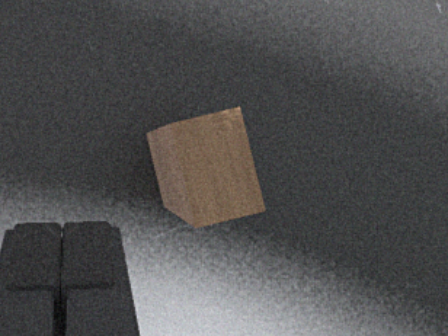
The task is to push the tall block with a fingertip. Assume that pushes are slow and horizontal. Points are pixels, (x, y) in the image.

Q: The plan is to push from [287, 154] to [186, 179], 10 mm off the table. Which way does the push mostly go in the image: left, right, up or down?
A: left

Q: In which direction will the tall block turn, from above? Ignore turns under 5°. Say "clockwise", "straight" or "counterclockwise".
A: clockwise
